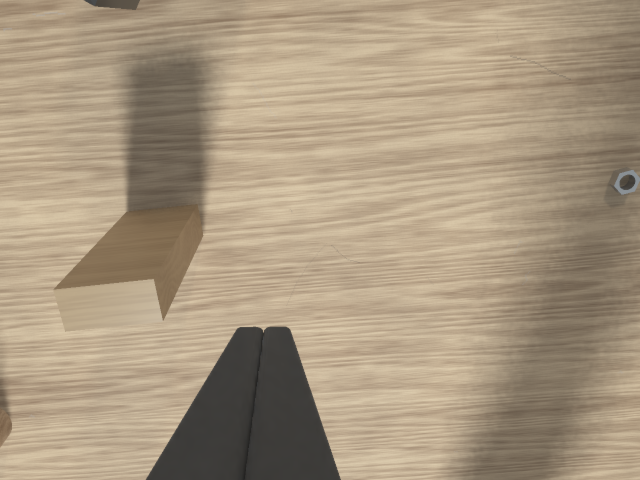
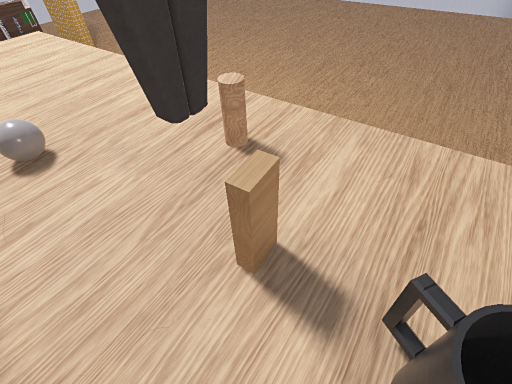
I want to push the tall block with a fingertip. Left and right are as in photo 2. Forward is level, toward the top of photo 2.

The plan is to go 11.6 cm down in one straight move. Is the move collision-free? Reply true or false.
true
